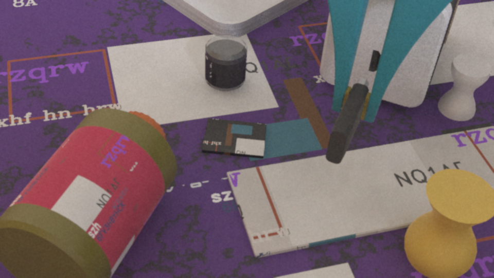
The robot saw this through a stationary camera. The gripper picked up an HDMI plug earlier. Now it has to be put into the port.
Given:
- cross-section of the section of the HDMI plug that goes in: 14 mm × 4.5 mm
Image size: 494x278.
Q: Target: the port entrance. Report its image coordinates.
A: [375, 61]

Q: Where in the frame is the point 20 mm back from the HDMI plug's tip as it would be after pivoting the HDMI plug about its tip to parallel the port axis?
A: [351, 114]

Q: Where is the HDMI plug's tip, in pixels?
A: [362, 89]

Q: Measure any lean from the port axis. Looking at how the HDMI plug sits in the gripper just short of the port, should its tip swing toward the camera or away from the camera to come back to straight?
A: Its tip should swing 1.7° toward the camera.

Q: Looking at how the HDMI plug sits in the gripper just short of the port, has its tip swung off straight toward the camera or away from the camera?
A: Its tip has swung 1.7° away from the camera.

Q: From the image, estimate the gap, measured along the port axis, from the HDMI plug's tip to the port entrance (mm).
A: 30.8

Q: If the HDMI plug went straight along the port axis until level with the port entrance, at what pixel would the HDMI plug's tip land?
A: [378, 55]

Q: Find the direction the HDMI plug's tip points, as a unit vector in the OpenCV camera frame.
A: [0.39, -0.62, 0.69]

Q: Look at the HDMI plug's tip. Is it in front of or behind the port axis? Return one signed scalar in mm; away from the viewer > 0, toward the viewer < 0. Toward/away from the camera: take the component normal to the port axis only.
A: -4.8

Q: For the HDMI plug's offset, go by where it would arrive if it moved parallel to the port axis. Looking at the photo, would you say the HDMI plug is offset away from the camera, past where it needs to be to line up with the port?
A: No

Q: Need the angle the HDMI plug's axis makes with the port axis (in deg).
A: 1.7
